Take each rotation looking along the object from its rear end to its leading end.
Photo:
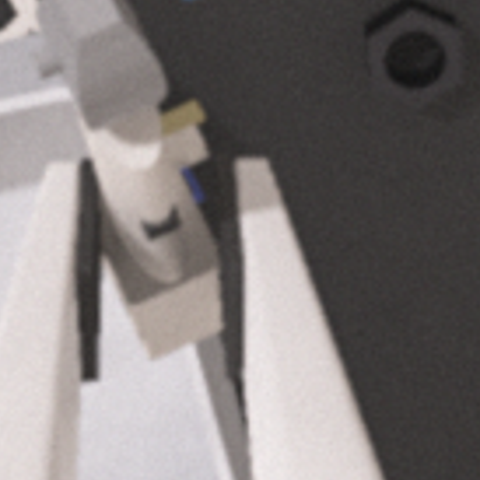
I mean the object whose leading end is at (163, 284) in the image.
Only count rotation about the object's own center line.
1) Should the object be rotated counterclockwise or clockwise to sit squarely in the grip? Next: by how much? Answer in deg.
clockwise, 23.1°
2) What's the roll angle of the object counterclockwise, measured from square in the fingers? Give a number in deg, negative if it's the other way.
+23.1
